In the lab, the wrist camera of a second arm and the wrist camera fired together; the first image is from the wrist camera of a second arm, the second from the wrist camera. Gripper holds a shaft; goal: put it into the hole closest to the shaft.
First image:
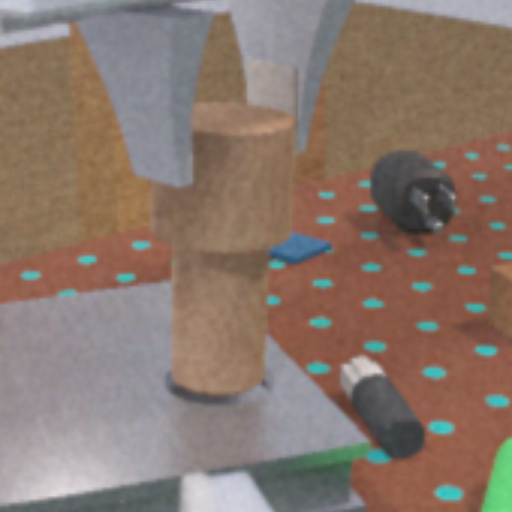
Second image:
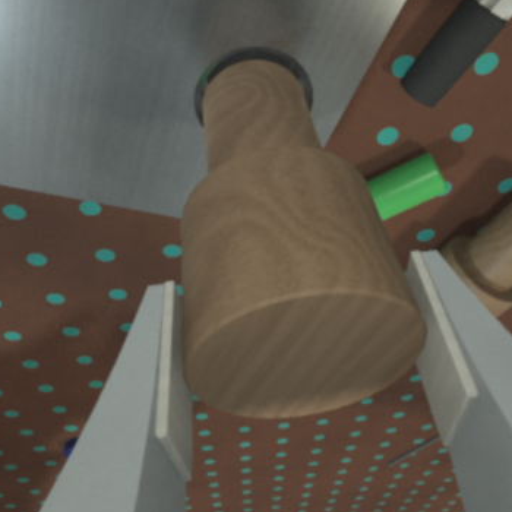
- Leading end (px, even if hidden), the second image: (252, 103)
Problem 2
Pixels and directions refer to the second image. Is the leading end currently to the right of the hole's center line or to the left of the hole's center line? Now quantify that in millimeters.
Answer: 0 mm
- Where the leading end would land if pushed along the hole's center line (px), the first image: (217, 380)
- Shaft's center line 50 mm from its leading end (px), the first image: (221, 196)
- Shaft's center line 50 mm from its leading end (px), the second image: (285, 258)
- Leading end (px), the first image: (217, 378)
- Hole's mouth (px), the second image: (254, 102)
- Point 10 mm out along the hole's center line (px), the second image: (257, 125)
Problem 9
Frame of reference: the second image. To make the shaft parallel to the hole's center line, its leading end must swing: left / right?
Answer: Right
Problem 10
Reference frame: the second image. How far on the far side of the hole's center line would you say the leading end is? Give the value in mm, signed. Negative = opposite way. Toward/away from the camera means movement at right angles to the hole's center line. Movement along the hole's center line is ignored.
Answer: 0
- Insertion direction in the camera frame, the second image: [-0.10, -0.69, 0.72]
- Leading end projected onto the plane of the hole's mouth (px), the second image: (252, 101)
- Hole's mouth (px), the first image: (219, 380)
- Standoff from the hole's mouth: 1 mm
